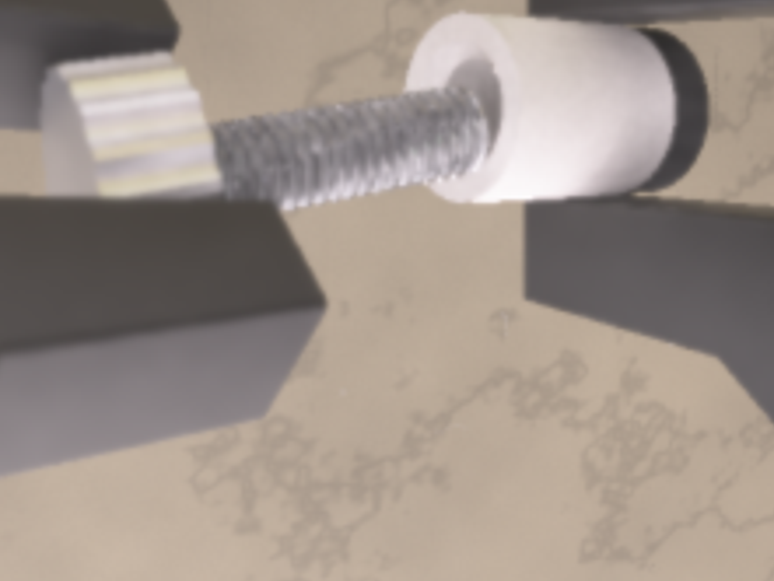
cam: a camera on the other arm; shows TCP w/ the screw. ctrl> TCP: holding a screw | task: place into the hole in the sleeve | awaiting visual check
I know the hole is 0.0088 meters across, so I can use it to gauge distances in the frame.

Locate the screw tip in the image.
[464, 129]
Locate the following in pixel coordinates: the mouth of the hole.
[458, 107]
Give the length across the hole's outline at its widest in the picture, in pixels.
100 px
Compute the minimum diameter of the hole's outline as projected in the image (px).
62 px
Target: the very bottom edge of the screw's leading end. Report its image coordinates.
[470, 173]
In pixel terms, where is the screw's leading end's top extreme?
[459, 85]
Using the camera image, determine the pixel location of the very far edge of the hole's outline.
[428, 107]
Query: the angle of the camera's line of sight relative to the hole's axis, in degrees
52°
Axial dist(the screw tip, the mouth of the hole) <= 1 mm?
Yes
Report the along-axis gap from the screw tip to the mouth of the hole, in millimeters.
0.8 mm
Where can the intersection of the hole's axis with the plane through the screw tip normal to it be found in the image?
[450, 107]
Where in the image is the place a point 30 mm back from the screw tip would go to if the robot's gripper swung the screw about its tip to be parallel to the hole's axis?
[126, 130]
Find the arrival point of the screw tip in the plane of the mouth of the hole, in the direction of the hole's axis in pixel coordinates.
[472, 129]
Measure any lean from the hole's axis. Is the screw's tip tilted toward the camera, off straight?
Yes.
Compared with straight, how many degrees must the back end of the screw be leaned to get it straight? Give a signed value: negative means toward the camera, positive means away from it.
-7°
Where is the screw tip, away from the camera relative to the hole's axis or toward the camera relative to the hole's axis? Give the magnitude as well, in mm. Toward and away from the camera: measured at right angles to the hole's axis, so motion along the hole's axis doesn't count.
Toward, 1.9 mm
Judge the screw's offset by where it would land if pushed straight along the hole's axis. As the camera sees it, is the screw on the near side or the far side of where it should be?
the near side
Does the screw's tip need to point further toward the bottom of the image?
Yes
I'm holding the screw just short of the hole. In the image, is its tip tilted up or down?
Up
